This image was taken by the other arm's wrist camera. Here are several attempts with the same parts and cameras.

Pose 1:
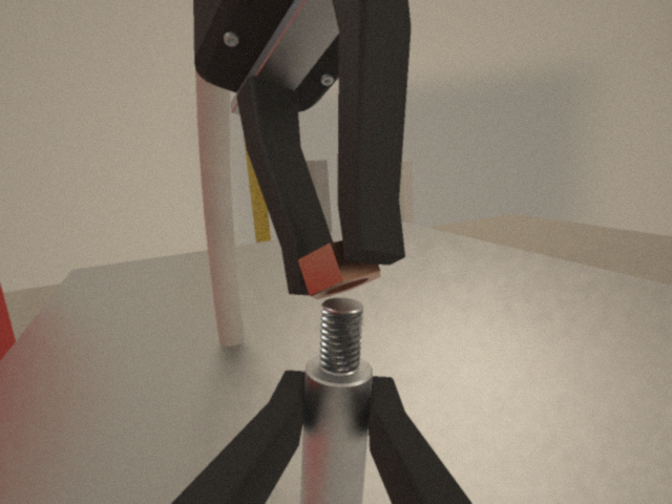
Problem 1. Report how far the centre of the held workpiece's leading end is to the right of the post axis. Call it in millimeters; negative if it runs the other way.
1

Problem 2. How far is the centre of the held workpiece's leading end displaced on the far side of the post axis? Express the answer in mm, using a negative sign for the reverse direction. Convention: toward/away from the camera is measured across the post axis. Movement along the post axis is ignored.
-2

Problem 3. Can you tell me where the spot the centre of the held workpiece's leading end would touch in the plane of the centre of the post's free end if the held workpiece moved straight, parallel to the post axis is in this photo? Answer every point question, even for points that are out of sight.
(345, 307)

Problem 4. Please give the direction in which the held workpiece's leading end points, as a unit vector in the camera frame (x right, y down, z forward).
[0.33, 0.92, -0.21]

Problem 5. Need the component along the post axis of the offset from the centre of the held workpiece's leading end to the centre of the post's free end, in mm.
6

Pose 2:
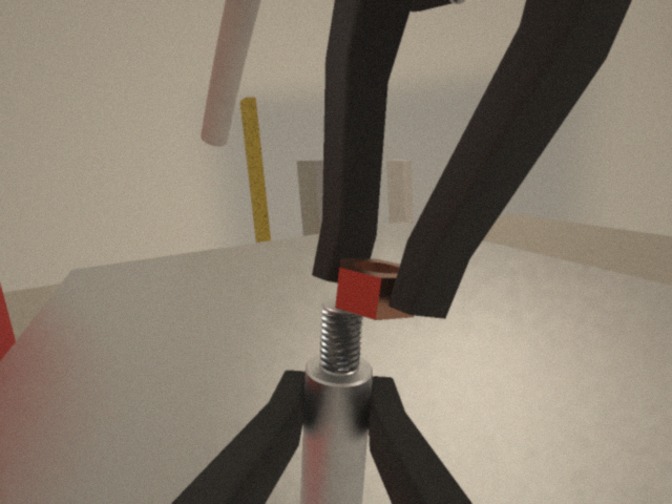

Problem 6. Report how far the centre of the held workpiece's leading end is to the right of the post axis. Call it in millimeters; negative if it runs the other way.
8

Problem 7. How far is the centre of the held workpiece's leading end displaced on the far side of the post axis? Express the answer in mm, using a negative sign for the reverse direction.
-9

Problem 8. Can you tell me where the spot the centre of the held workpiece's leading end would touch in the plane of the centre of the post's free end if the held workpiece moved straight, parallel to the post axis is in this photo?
(372, 318)

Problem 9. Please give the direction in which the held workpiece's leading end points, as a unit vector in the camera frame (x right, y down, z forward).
[-0.11, 0.98, 0.18]

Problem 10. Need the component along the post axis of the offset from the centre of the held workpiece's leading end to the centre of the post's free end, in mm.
3

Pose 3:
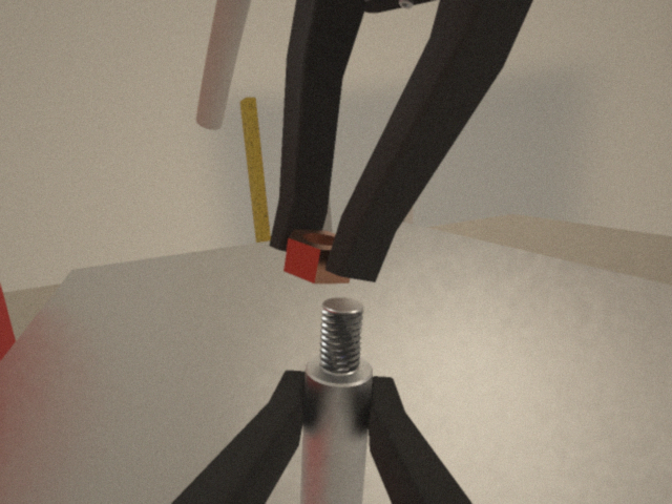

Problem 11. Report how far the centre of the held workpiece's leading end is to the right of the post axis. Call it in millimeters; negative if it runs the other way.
-8

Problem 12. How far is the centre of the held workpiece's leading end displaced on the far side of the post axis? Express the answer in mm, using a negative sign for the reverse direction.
12

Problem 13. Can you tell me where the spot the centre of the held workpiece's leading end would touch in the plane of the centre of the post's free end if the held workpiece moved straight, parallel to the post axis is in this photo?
(317, 289)

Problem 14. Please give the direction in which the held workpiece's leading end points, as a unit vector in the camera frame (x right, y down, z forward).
[-0.17, 0.94, 0.28]

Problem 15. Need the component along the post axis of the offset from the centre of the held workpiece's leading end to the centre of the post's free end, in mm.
5

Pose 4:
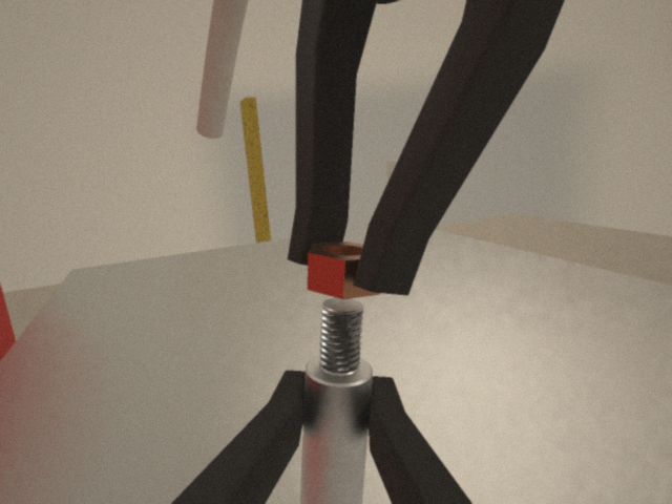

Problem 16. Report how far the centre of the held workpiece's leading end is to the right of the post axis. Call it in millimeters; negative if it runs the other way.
0

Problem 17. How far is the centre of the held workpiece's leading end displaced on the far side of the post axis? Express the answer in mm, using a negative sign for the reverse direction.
0

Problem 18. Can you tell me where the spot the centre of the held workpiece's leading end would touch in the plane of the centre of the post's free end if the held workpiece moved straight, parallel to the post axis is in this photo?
(342, 304)

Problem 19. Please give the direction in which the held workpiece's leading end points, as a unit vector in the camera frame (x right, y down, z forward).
[-0.05, 0.97, 0.23]

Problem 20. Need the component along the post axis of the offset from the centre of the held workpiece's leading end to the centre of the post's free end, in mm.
5

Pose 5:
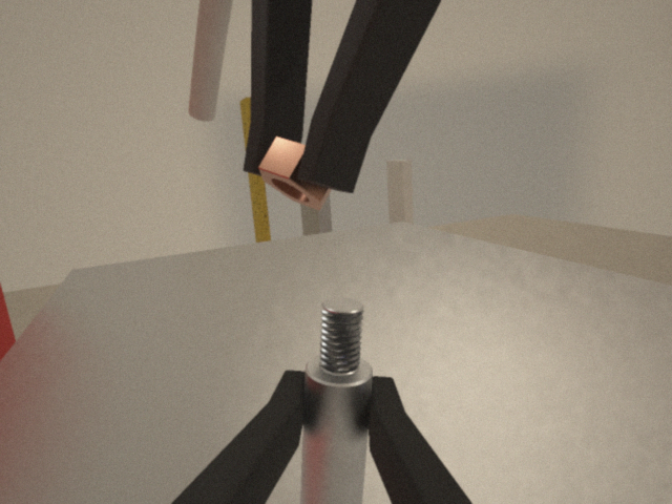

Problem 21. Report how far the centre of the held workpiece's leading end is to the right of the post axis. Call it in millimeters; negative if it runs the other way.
-16

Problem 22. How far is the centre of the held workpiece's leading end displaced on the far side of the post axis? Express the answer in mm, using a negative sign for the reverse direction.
11

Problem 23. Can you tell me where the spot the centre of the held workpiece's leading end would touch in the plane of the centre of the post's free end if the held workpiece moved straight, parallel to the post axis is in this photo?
(287, 289)

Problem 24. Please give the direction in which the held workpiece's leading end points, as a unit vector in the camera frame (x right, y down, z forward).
[-0.47, 0.87, -0.15]

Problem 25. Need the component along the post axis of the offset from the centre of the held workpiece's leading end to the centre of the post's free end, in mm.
29

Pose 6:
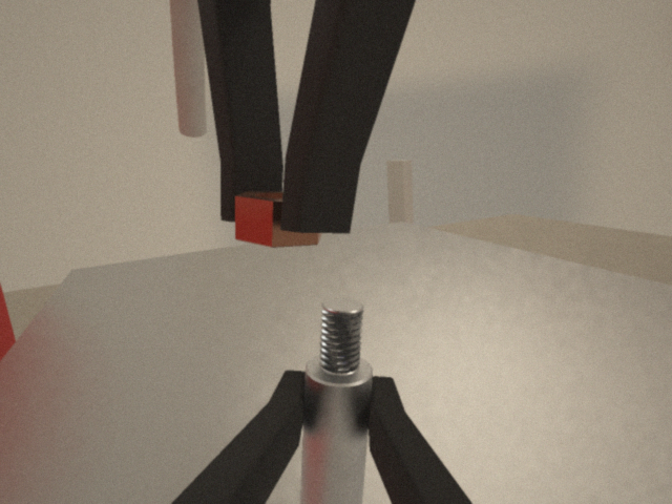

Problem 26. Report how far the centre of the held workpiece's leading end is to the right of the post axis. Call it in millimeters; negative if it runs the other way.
-17

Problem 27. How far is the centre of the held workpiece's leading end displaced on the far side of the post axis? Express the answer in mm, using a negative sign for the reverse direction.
-9

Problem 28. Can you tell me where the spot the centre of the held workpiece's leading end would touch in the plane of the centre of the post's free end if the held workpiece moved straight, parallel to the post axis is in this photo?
(278, 314)

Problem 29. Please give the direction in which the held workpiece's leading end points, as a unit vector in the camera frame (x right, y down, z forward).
[-0.05, 0.97, 0.23]

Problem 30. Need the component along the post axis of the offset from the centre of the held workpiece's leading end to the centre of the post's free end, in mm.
20

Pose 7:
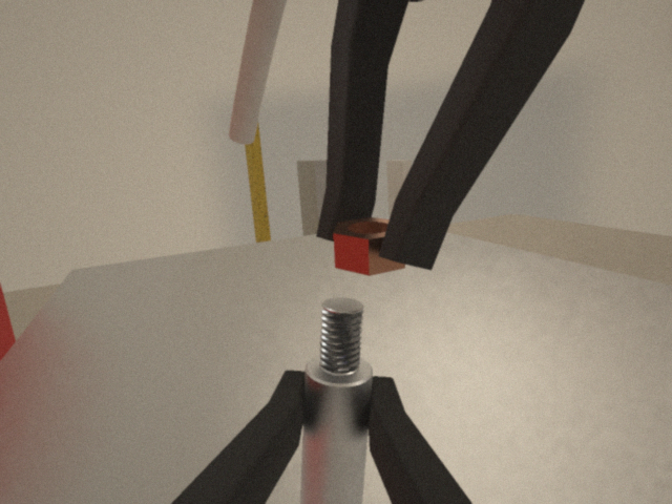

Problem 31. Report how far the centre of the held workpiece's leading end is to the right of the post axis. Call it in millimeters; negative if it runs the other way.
7

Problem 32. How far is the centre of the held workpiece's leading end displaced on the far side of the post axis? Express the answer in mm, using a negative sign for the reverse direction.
7

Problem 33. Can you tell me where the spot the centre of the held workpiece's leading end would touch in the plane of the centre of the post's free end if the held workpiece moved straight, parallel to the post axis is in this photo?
(367, 297)

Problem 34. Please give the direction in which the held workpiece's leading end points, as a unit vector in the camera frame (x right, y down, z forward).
[0.04, 0.94, 0.33]

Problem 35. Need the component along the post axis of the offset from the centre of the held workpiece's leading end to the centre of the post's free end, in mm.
11

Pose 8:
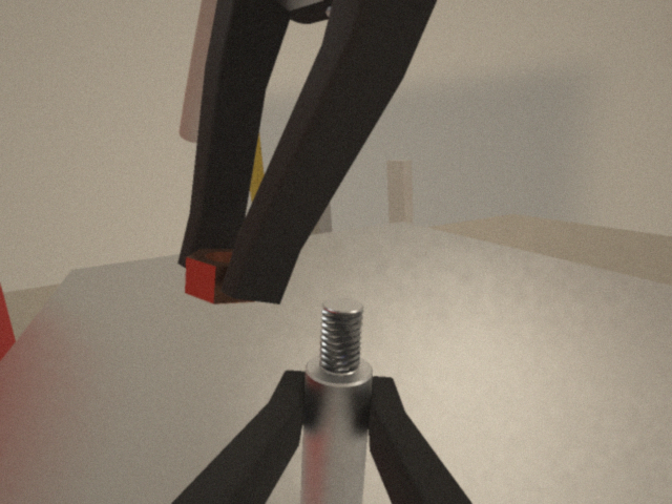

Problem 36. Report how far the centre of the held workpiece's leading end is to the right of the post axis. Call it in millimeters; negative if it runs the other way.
-32

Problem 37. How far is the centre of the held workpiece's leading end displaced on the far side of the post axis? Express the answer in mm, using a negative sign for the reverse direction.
6

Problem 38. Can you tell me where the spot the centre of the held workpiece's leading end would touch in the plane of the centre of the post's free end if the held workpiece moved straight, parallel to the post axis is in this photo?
(226, 295)

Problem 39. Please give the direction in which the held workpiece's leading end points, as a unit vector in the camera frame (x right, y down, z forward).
[-0.11, 0.97, 0.21]

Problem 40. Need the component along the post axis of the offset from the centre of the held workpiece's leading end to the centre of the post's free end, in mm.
1
